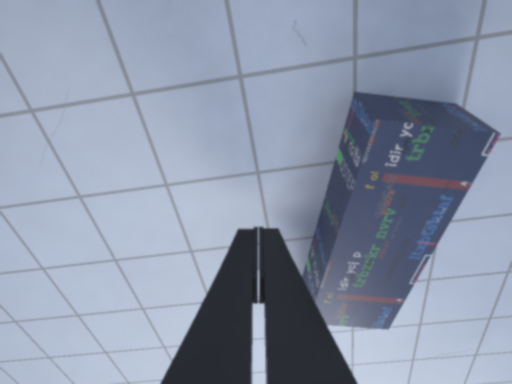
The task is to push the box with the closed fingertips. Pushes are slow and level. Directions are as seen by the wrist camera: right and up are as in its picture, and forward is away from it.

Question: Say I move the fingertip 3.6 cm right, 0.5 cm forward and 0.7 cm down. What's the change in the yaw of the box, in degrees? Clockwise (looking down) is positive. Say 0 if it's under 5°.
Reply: -26
